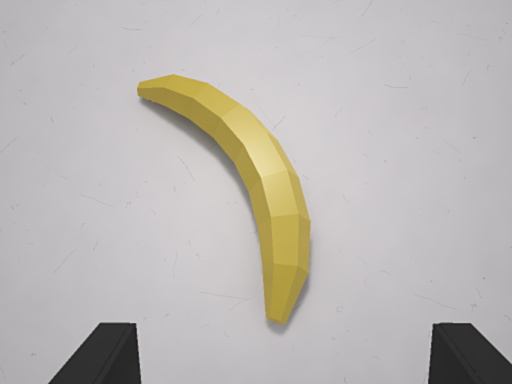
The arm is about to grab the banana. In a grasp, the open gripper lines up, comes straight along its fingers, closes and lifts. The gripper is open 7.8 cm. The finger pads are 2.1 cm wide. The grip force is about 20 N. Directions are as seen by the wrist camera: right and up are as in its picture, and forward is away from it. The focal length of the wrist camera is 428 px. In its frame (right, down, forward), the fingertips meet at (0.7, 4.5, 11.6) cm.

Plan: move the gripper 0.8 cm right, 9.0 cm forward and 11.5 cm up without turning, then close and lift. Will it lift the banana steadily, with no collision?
No.
